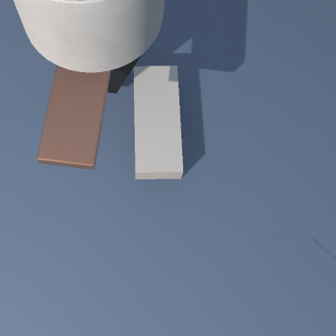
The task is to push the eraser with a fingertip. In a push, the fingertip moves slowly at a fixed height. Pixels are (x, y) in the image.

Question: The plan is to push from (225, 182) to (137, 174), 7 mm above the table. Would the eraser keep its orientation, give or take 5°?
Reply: No
